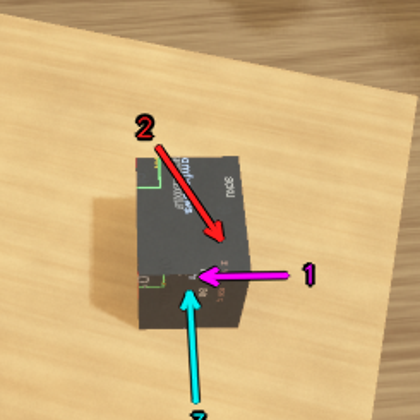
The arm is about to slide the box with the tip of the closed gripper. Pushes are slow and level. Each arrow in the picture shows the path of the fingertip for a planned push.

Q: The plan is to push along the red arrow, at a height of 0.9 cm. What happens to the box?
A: It slides, and turns clockwise by about 40° (seen from above).
